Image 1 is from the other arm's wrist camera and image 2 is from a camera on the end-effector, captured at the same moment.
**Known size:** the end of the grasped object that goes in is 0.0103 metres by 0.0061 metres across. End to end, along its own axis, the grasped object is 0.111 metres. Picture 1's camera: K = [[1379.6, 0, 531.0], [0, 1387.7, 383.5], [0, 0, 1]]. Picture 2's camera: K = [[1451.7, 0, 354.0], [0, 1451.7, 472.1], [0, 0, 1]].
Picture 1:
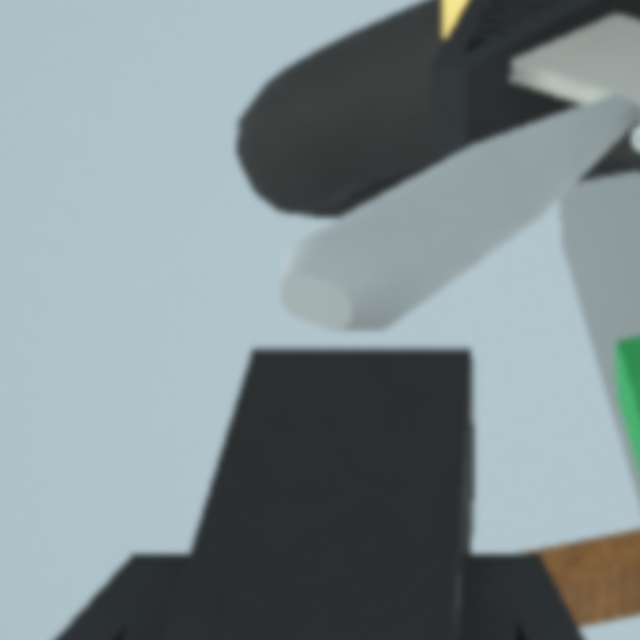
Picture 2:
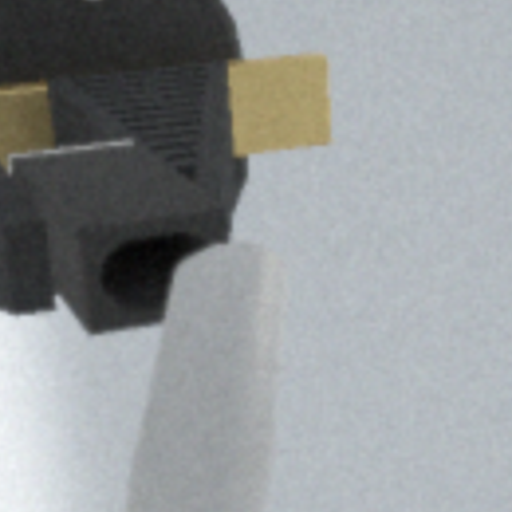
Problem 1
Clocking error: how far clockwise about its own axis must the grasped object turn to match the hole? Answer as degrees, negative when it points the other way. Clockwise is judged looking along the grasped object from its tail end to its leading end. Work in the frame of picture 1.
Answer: +11
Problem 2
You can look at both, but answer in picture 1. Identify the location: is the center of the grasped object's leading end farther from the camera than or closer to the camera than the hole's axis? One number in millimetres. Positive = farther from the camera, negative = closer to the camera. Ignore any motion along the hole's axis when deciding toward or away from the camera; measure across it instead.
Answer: -1.7
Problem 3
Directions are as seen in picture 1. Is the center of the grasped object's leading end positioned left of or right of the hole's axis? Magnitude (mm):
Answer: 5.2 mm left
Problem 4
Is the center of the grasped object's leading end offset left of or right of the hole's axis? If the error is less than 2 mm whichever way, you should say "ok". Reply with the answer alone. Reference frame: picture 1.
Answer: Left
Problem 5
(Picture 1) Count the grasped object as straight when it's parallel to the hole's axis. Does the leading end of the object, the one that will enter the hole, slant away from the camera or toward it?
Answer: toward
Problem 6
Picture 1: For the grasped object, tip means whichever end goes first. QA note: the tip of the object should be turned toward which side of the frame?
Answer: Right
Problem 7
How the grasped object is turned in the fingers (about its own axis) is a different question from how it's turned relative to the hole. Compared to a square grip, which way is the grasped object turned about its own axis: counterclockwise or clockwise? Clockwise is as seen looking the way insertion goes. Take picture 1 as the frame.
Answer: Counterclockwise
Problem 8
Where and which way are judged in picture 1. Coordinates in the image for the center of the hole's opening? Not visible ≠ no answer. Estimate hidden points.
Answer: (368, 409)
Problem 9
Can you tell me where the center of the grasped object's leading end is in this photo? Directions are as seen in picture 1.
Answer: (315, 301)
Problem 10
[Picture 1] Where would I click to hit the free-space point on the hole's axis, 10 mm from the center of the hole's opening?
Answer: (381, 332)
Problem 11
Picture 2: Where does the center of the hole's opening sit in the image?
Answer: (159, 272)
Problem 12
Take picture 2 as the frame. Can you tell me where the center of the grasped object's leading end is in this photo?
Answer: (233, 261)
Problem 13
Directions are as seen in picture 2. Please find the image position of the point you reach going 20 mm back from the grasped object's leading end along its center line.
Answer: (216, 372)
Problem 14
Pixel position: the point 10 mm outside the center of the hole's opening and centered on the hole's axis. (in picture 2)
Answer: (188, 300)
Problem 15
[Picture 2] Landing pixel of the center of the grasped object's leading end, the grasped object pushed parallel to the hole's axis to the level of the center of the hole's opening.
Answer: (203, 236)
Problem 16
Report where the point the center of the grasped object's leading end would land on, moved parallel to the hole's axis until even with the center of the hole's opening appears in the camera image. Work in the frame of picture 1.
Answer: (297, 375)
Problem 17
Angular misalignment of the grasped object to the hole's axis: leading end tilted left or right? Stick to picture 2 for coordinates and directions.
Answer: Right
